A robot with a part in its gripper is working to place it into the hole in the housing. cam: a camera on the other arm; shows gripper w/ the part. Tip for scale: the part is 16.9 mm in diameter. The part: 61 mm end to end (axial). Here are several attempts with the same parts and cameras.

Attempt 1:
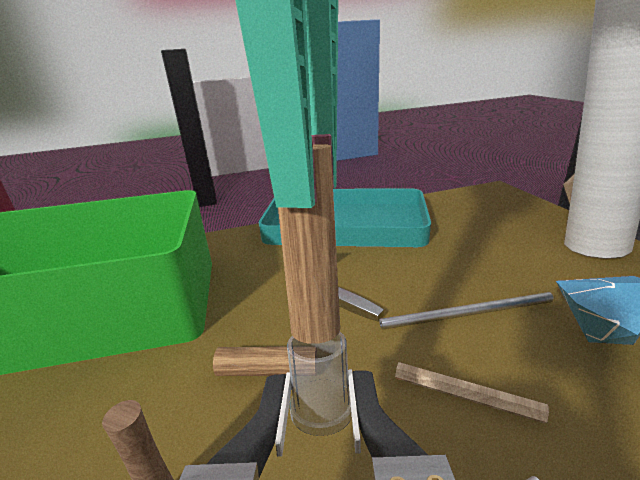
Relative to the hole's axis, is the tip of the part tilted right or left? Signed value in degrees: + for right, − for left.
0
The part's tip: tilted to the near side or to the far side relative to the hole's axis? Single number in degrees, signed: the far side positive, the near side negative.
0
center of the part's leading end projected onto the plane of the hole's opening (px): [316, 342]

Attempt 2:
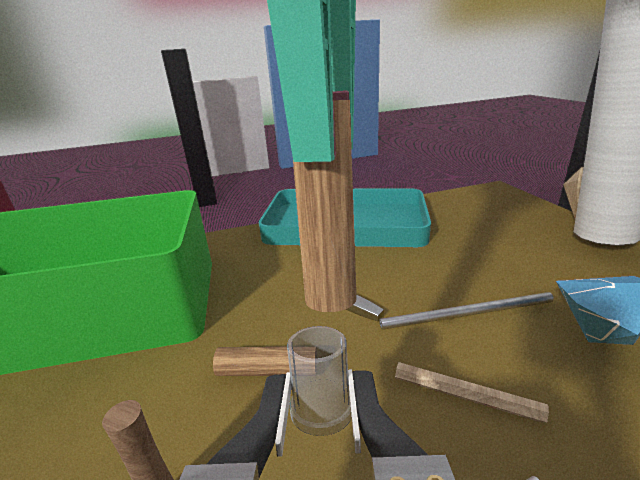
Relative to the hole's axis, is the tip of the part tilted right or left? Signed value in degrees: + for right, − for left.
0
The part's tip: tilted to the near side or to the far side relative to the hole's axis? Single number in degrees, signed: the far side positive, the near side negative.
0
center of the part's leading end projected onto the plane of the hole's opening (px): [333, 343]

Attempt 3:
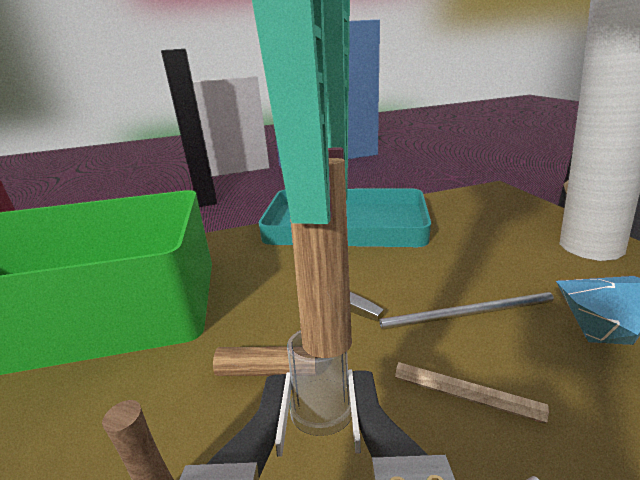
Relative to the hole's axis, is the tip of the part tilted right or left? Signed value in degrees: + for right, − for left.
0
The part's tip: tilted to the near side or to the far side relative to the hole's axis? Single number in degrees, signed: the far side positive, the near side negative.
0
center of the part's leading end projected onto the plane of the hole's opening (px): [327, 345]

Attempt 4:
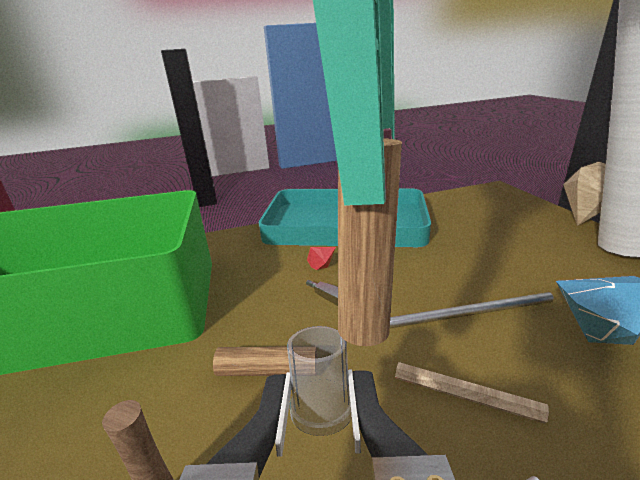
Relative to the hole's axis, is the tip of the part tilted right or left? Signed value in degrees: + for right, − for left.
-3
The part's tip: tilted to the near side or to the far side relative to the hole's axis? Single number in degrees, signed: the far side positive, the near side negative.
3
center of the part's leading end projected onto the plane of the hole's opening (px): [364, 346]
